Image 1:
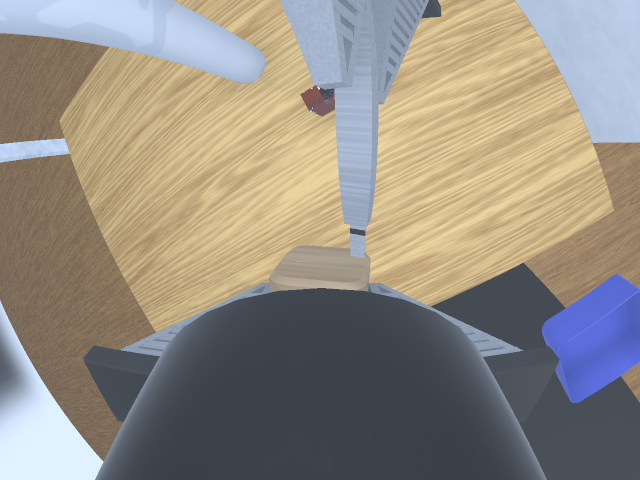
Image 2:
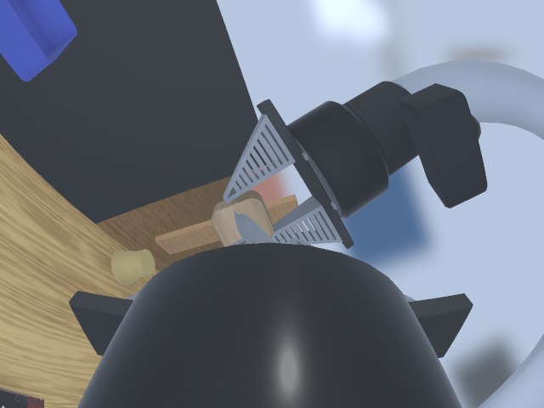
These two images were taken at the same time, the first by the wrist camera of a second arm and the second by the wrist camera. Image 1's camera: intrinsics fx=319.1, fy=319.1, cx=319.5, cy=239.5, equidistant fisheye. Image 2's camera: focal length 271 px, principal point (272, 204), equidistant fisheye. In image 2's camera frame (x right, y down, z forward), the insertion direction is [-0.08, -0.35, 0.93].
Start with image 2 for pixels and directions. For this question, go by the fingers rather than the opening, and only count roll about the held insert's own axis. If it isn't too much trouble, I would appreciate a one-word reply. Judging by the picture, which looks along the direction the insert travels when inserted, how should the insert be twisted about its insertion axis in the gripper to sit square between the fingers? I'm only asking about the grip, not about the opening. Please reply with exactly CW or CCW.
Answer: CW
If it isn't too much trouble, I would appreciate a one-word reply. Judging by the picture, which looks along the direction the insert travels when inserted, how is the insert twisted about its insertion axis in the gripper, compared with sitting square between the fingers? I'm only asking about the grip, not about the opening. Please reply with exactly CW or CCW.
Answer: CCW
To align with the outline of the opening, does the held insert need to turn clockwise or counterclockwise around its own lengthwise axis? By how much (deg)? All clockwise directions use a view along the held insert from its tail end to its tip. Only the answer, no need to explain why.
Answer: counterclockwise, 11.4°
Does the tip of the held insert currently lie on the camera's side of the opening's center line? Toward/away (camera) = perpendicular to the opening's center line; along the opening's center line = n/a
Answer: yes
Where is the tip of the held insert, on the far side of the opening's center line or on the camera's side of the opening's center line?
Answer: camera's side
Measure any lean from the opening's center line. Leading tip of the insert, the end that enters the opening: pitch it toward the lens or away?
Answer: Toward the lens
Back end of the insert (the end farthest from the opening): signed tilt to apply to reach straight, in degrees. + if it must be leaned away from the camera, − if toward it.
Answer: 6.8°
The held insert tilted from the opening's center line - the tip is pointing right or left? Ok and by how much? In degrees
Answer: left, 15.4°
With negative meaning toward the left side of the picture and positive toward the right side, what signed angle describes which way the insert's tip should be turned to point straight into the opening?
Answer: +15.4°
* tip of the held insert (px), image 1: (357, 256)
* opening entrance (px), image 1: (300, 261)
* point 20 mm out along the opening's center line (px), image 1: (299, 198)
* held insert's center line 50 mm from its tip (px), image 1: (356, 88)
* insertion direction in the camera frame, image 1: [-0.01, 0.95, 0.30]
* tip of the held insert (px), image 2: (234, 214)
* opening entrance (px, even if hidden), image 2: (250, 236)
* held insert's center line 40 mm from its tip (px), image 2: (256, 240)
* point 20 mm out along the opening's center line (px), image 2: (251, 254)
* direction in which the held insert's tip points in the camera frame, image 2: [-0.35, -0.24, 0.90]
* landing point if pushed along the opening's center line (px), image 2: (234, 212)
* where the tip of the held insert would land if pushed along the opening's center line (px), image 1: (356, 263)
